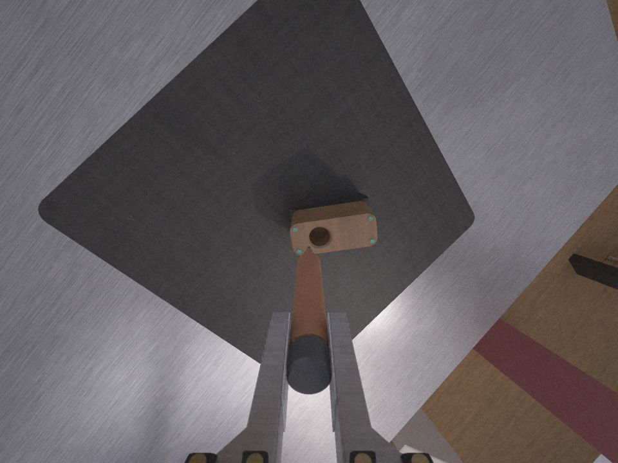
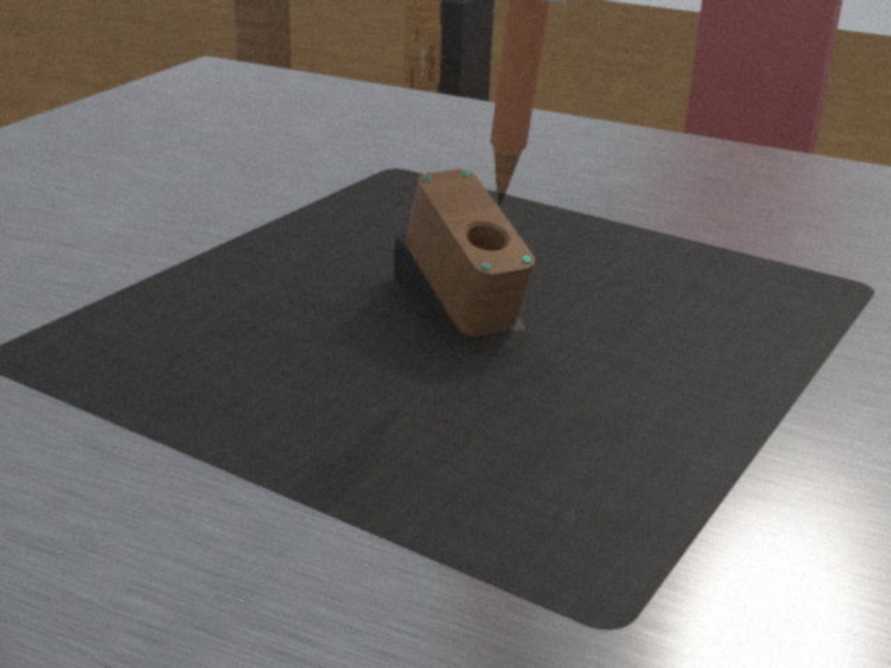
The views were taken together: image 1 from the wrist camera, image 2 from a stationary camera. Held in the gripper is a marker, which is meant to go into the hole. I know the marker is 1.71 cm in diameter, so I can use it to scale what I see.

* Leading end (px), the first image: (309, 247)
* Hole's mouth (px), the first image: (319, 237)
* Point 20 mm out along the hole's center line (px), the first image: (320, 246)
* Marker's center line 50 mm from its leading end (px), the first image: (309, 270)
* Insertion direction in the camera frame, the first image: [0.00, -0.37, 0.93]
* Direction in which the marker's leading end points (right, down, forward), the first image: [0.00, -0.28, 0.96]
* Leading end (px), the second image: (499, 204)
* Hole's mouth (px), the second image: (487, 235)
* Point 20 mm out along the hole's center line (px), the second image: (495, 204)
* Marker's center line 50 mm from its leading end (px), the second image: (512, 118)
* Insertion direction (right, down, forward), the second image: [-0.18, 0.71, 0.68]
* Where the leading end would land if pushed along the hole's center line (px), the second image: (487, 249)
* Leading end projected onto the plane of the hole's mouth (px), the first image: (309, 234)
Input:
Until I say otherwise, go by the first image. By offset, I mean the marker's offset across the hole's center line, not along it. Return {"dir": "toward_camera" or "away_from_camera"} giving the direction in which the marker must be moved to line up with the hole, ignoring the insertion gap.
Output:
{"dir": "away_from_camera"}
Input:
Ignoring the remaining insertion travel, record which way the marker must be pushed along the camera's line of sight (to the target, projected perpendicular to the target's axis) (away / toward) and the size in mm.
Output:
Away, 3.4 mm
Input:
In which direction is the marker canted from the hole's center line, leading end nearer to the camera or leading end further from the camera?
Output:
Further
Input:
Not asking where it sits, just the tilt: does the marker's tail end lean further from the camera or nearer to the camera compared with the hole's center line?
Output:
Nearer
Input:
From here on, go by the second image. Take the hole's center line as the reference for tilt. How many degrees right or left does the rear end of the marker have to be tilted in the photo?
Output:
5° right.
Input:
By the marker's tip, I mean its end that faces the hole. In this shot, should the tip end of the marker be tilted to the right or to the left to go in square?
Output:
It should be tilted to the left.
